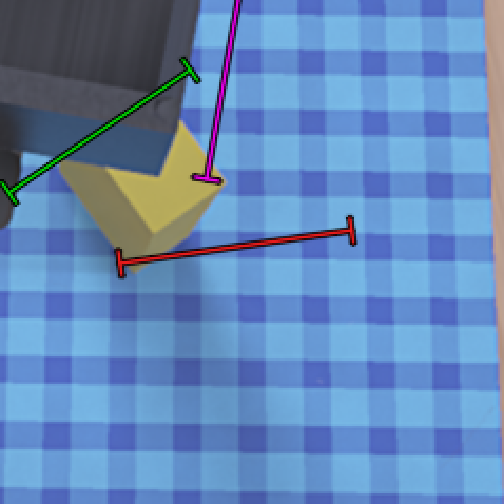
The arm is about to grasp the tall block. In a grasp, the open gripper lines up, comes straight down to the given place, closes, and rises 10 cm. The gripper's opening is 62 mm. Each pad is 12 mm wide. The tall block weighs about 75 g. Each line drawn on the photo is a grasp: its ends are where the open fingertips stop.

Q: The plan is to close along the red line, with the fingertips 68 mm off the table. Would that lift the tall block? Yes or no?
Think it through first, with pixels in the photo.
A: Open fingertips: [120, 263] and [351, 230]
Way in: clear.
The fingers overlap it by 20 mm from their tips.
They only catch its edge, so the first finger pushes it aside.
Answer: No
